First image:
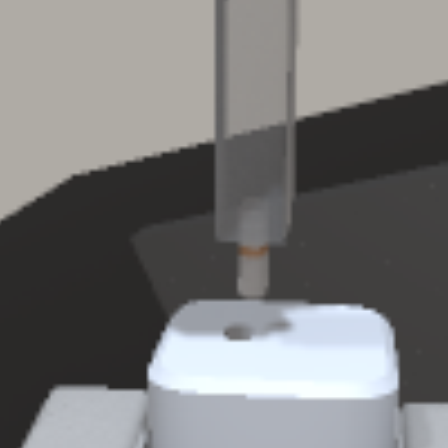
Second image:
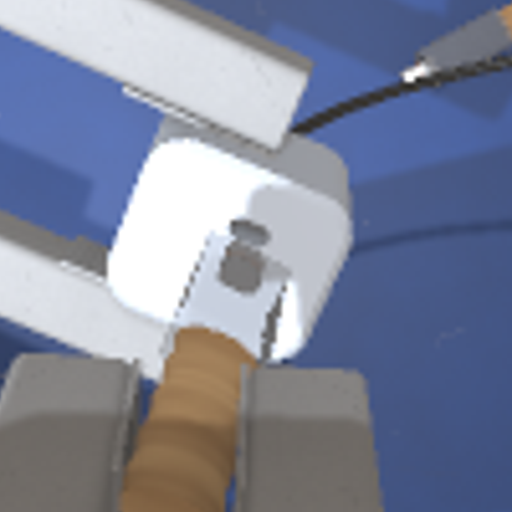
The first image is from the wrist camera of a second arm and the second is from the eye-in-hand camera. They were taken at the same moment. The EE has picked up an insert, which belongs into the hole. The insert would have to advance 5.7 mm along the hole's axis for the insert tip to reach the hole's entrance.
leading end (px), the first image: (253, 289)
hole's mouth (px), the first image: (239, 332)
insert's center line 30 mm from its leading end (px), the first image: (257, 48)
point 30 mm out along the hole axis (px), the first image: (242, 95)
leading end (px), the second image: (245, 255)
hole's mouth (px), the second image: (248, 232)
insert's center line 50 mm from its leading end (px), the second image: (206, 384)
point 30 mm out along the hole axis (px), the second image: (238, 302)
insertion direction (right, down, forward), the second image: [-0.02, -0.47, 0.88]
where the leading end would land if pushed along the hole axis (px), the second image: (247, 243)
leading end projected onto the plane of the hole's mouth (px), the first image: (252, 331)
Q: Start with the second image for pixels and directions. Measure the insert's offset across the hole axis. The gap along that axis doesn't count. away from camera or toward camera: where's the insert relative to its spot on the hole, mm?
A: away from camera, 1.8 mm
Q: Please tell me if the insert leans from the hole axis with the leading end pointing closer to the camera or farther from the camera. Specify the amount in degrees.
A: farther, 1°
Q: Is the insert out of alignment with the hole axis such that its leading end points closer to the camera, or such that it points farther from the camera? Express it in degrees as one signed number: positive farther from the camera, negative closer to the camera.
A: 1
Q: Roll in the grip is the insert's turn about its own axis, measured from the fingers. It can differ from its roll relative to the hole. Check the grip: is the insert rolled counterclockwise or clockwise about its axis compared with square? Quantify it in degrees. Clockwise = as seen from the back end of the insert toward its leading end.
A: Can't tell exactly from this view: probably between 43° clockwise and 14° clockwise. A closer look or another angle would help.
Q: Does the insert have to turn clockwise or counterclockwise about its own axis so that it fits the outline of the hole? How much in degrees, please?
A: Hard to tell from this view: probably between 10° clockwise and 19° counterclockwise. I'd look again from closer, or from another side.
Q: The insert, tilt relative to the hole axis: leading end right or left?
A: right
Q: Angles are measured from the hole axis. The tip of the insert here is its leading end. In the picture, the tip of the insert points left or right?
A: right
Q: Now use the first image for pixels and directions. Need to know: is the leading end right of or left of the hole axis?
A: right
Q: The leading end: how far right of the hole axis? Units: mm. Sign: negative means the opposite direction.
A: 1.7
